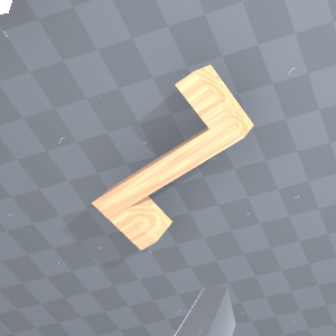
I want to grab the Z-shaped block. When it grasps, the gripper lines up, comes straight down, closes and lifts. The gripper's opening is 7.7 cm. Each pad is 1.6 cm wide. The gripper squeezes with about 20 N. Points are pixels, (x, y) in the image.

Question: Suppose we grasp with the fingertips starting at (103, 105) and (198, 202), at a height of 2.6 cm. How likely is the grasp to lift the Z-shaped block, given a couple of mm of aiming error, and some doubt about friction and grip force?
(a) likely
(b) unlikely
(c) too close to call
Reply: c
